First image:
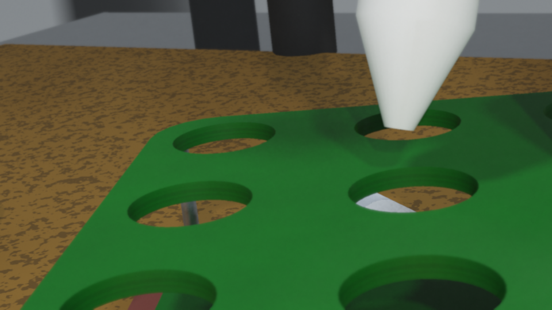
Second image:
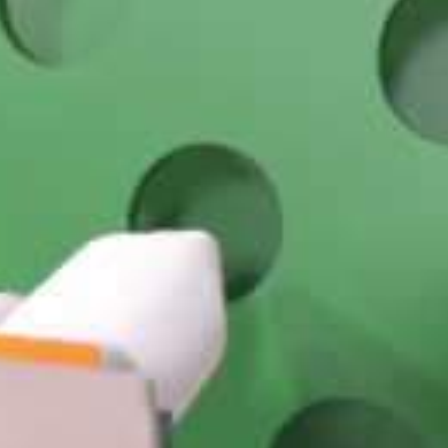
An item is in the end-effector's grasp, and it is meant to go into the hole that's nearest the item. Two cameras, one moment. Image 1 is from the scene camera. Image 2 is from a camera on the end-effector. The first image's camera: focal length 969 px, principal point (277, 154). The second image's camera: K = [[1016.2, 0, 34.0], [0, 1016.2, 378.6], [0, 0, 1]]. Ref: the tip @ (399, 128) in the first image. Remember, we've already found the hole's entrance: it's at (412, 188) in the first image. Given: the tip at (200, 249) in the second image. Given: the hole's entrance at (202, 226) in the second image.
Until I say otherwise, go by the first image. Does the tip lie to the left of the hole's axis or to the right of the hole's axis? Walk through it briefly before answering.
Tip at (399, 128), hole at (412, 188)
Gap along the axis ≈ 13.4 mm
Pushed straight in, it lands at (402, 181)
Its miss has a component of 9.3 px left
Scale that way ≈ 4.24 px/mm
Offset = 9.3 / 4.24 = 2.2 mm
Answer: Left
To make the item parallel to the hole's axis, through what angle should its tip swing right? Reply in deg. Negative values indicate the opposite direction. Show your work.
Tip at (399, 128)
20 mm back along its center line: (411, 44)
If it were straight, that would be at (393, 45)
The difference has a component of 18.7 px right
At about 4.34 px/mm, that's 18.7 / 4.34 = 4.3 mm
Its tail end leans asin(4.3 / 20) = 12° that way, so its tip points left
Answer: 12
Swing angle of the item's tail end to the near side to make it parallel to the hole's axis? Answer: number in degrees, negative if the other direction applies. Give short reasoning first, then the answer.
If it were straight, the item would be seen about 73° from end-on
It's seen about 89° from end-on
Its tail end leans 89 - 73 = 16° to the far side, so its tip points to the near side
Answer: 16
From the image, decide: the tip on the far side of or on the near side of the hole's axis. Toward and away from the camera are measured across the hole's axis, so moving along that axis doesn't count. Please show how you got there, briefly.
The first image: tip at (399, 128), hole at (412, 188)
The second image: tip at (200, 249), hole at (202, 226)
Let g be the gap along the axis, d the offset away from the first image's camera, and s the offset to the right in the first image
s ≈ -2.2 mm
In the first image it looks 14.2 mm out along the axis: 0.94 g + 0.35 d = 14.2
In the second image it looks 3.8 mm across the axis (down is positive): 0.94 d + 0.35 s = 3.8
Solving: g = 13.3 mm, d = 4.9 mm
Answer: Far side
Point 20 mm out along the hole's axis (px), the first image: (407, 106)
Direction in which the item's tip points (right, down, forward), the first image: [-0.14, 0.99, 0.07]
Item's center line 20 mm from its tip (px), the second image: (154, 302)
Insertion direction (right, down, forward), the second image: [0.48, -0.20, 0.85]
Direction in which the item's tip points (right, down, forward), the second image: [0.48, -0.51, 0.71]
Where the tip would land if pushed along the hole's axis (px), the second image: (225, 243)
